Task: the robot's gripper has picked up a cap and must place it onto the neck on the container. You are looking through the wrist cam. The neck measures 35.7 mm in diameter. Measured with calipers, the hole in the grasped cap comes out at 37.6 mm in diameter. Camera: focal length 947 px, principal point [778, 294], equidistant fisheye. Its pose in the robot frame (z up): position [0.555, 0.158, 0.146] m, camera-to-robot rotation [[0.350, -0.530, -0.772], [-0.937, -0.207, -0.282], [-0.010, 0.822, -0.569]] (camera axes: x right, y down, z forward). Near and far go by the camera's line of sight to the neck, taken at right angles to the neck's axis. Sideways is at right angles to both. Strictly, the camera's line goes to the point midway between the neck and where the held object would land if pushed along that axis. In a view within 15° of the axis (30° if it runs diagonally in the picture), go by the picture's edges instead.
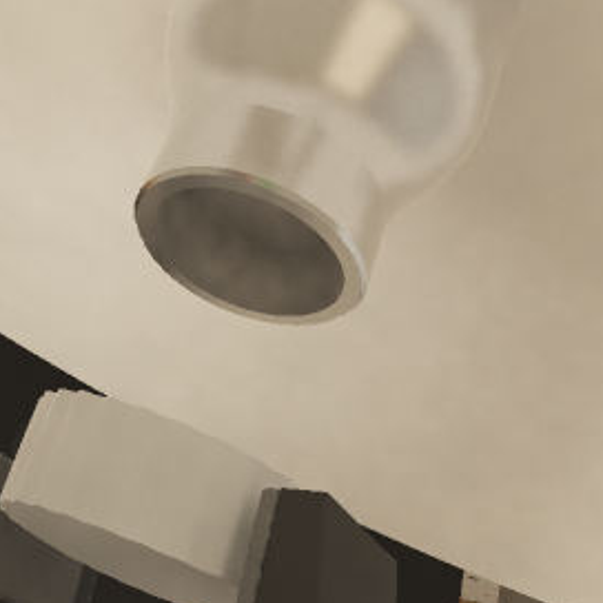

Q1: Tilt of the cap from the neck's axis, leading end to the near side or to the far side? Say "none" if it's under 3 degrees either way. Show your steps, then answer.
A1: Leading end at [182, 471]
10 mm back along its center line: [158, 542]
If it were straight, that would be at [163, 542]
The difference has a component of 1.3 px to the far side
At about 1.79 px/mm, that's 1.3 / 1.79 = 0.7 mm
Its back end leans asin(0.7 / 10) = 4° that way, so its leading end points to the near side
Final answer: Near side
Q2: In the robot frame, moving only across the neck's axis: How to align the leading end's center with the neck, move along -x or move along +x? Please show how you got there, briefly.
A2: Move right ≈ -1.1 mm, along [-0.31, -0.95, 0.00]
Move to the far side ≈ -7.8 mm, along [-0.95, 0.31, 0.00]
x: -1.1 × -0.31 + -7.8 × -0.95 = 7.8 mm
Final answer: +x
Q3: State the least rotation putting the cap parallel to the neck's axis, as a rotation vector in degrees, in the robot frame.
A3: [5, 3, 0]
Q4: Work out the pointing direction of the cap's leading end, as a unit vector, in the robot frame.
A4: [0.05, -0.08, -1.00]
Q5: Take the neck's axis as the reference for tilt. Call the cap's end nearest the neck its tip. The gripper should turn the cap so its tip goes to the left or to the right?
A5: So the tip goes to the left.
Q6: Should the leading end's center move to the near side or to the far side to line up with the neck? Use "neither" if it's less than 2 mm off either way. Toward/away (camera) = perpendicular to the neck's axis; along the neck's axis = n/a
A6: Near side
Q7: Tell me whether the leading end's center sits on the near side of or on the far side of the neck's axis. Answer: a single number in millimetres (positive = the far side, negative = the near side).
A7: 7.8
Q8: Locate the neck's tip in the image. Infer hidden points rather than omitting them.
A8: [246, 257]
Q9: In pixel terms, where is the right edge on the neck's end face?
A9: [356, 301]
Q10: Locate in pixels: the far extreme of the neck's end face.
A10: [227, 310]
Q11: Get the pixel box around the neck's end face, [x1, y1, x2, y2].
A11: [136, 174, 361, 324]
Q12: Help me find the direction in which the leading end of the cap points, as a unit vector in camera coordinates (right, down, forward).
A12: [0.10, -0.83, 0.55]
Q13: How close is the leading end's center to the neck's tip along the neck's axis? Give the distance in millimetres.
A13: 29.3 mm
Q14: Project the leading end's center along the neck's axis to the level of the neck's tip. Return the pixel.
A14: [243, 285]
